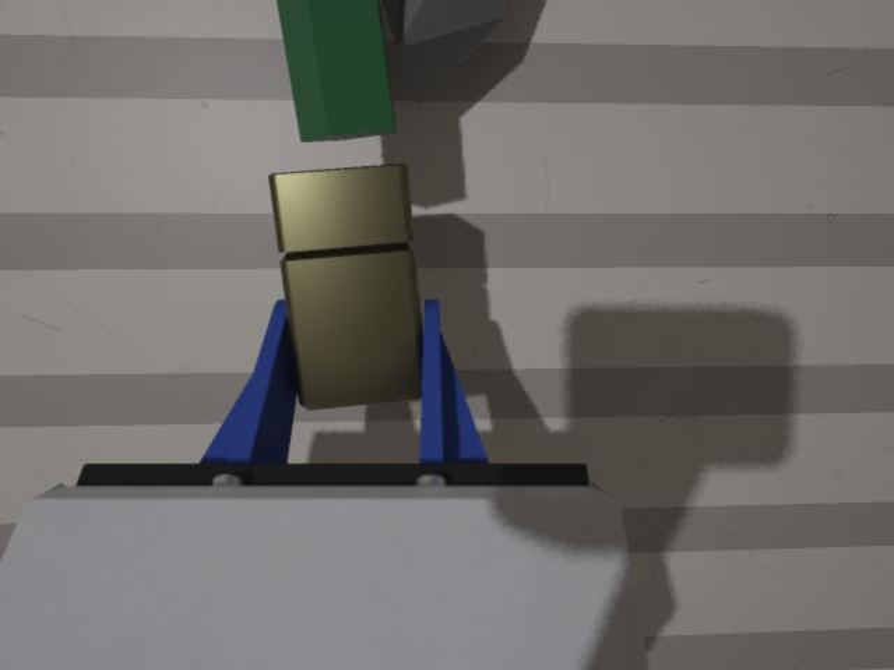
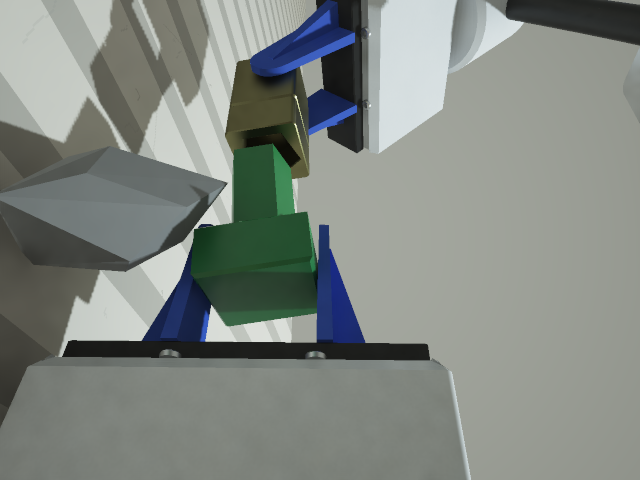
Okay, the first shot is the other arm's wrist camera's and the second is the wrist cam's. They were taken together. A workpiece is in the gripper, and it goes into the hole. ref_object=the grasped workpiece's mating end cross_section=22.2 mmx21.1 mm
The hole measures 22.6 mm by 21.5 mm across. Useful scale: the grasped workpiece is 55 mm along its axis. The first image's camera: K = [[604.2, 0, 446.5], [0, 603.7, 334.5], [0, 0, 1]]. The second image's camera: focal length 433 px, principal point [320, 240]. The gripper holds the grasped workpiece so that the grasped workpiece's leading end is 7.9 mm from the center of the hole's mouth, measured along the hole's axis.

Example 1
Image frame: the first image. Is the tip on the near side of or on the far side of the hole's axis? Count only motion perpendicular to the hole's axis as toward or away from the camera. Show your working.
The first image: tip at [353, 136], hole at [342, 173]
The second image: tip at [259, 166], hole at [269, 156]
Let g be the gap along the axis, d the offset away from the first image's camera, and s the offset to the right in the first image
s ≈ 3.1 mm
In the first image it looks 7.7 mm out along the axis: 1.0 g - 0.08 d = 7.7
In the second image it looks -3.4 mm across the axis (right is positive): -0.93 d - 0.37 s = -3.4
Solving: g = 7.9 mm, d = 2.4 mm
=> far side
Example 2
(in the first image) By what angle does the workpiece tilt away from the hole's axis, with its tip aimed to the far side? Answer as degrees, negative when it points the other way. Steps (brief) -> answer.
Tip at [353, 136]
20 mm back along its center line: [338, 37]
If it were straight, that would be at [342, 39]
The difference has a component of 2.1 px to the near side
At about 1.41 px/mm, that's 2.1 / 1.41 = 1.5 mm
Its back end leans asin(1.5 / 20) = 4° that way, so its tip points to the far side
=> 4
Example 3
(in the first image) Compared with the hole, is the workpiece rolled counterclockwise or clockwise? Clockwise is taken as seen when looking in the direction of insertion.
clockwise
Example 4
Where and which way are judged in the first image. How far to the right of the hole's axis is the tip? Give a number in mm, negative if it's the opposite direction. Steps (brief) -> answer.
Tip at [353, 136], hole at [342, 173]
Gap along the axis ≈ 7.9 mm
Pushed straight in, it lands at [357, 173]
Its miss has a component of 14.4 px right
Scale that way ≈ 4.57 px/mm
Offset = 14.4 / 4.57 = 3.2 mm
=> 3.2
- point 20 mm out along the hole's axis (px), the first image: [331, 76]
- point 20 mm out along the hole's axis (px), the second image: [266, 194]
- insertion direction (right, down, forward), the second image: [-0.03, -0.79, 0.61]
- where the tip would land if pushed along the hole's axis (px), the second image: [260, 151]
